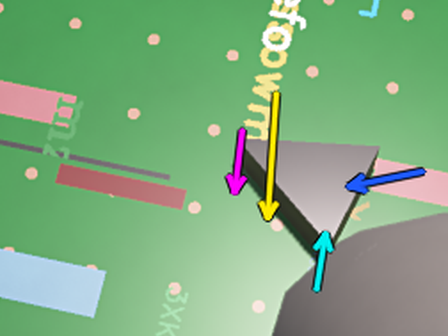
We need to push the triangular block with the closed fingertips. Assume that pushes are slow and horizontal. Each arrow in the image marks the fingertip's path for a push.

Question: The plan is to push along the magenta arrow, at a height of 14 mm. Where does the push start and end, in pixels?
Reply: From (242, 130) to (234, 191)

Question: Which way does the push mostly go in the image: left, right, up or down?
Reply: down

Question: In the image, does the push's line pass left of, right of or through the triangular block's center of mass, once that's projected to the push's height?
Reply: Left of it

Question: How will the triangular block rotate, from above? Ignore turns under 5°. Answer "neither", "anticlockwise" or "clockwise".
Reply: anticlockwise
